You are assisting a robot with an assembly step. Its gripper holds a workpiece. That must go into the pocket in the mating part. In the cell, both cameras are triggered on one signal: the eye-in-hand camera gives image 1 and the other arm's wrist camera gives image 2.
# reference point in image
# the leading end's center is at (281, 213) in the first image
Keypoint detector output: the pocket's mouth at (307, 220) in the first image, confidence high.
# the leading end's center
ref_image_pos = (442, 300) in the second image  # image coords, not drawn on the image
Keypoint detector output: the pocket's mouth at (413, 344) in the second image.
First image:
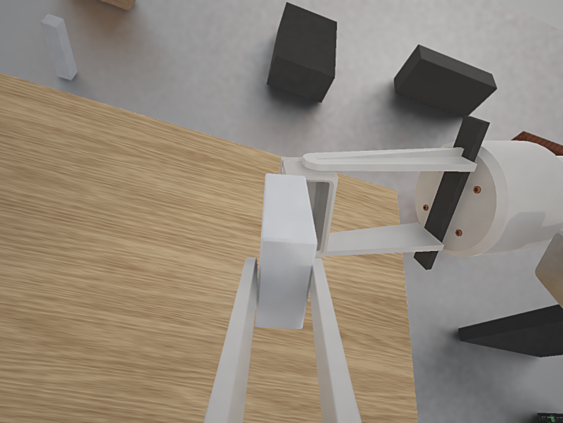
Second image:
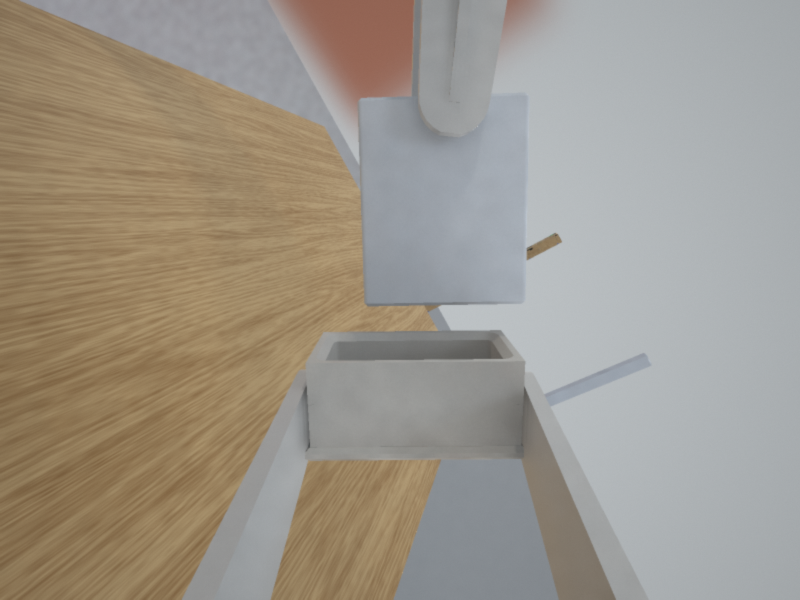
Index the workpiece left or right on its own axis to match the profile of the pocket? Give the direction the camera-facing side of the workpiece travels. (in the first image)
left

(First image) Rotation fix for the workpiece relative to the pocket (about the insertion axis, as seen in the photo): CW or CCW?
CCW

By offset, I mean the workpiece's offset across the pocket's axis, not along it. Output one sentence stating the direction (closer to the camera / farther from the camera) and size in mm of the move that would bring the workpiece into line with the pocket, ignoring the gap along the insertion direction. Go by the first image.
Move it 13.8 mm farther from the camera.

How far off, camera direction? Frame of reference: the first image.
13.8 mm too close to the camera.

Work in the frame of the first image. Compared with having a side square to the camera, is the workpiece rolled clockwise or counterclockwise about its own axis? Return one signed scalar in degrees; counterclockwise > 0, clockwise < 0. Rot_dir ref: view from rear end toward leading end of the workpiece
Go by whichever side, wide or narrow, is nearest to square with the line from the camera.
-6

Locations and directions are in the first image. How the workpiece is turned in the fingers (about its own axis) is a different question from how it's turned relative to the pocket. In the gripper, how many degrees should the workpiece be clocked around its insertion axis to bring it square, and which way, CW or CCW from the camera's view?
5° CCW

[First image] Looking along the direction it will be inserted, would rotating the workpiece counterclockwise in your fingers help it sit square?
Yes

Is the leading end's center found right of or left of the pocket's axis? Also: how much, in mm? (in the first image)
left, 13.9 mm

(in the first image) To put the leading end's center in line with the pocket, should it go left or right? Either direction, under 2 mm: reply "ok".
right

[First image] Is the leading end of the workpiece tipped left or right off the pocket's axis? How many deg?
right, 3 degrees

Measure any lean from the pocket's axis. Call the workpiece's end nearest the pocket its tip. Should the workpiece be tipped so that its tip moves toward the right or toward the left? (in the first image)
Its tip should move toward the left.
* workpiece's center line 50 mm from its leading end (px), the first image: (283, 273)
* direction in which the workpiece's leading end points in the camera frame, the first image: [-0.01, -0.51, 0.86]
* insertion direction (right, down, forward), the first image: [-0.07, -0.50, 0.86]
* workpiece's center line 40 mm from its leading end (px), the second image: (441, 170)
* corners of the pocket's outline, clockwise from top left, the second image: (334, 335), (491, 333), (506, 356), (322, 358)
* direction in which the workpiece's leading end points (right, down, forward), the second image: [0.02, 0.99, 0.15]
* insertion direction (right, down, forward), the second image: [0.01, 0.98, 0.21]
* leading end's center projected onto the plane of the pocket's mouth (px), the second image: (442, 328)
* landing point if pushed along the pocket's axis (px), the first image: (280, 205)

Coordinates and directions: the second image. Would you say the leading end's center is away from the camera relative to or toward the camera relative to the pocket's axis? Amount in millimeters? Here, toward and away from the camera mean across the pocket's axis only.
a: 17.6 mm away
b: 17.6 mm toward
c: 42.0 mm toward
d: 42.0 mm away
a

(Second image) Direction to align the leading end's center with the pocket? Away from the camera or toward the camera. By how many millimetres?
toward, 17.6 mm
